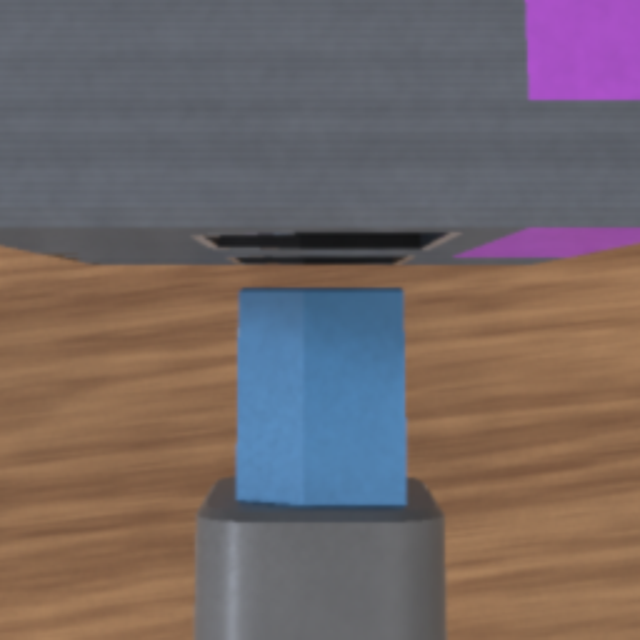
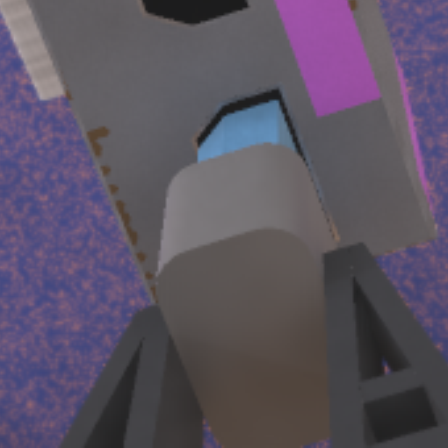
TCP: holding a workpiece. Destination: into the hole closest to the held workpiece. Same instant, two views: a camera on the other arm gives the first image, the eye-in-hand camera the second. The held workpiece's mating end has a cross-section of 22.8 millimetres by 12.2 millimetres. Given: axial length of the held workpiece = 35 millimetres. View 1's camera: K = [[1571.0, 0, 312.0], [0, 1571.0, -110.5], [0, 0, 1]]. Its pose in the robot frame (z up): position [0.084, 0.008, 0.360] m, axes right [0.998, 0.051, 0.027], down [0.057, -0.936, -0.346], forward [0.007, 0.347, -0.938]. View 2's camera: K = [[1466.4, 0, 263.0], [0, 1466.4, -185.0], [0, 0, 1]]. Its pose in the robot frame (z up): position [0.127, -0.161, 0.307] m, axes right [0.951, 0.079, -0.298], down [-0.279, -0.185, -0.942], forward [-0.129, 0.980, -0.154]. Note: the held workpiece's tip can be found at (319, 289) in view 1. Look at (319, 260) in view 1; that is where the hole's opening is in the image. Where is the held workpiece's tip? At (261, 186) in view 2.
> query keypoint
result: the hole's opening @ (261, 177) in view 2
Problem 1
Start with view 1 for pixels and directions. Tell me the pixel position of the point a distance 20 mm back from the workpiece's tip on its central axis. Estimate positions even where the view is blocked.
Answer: (319, 558)
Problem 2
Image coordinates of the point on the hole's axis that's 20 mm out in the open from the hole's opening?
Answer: (319, 526)
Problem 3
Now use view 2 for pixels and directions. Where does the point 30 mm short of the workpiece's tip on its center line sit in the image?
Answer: (261, 318)
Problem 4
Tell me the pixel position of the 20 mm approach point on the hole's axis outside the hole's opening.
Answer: (261, 258)
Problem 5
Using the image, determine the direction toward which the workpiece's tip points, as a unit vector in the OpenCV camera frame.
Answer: [0.00, -0.26, 0.97]
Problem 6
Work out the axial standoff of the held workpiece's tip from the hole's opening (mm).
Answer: 2 mm
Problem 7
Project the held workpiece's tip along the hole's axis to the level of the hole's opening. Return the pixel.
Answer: (261, 177)
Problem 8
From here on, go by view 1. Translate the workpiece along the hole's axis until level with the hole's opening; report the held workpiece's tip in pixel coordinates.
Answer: (319, 260)
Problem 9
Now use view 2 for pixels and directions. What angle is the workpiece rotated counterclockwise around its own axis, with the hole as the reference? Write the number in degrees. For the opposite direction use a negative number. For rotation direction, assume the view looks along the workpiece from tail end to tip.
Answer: 0.0
